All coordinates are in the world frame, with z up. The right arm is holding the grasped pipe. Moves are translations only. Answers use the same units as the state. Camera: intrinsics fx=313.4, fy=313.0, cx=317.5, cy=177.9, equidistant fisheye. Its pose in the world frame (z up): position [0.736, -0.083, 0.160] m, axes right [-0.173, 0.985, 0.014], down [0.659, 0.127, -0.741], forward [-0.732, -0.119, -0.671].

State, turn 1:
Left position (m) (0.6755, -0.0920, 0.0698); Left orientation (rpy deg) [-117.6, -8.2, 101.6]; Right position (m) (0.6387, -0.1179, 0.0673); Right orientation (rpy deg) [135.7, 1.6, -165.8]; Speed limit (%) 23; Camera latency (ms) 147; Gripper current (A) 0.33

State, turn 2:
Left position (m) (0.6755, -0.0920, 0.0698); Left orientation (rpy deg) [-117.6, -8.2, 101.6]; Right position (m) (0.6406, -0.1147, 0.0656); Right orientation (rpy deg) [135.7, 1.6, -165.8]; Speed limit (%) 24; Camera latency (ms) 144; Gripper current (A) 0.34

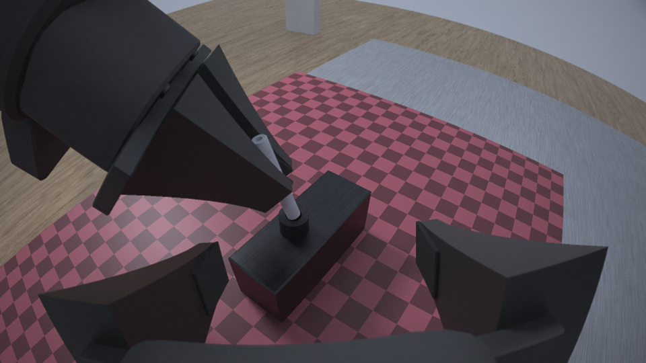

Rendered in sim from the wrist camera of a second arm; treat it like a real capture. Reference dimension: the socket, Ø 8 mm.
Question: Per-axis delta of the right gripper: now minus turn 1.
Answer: (0.0019, 0.0032, -0.0017)

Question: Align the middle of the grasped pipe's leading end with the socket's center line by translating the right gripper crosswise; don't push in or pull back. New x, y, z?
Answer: (0.6400, -0.1148, 0.0656)
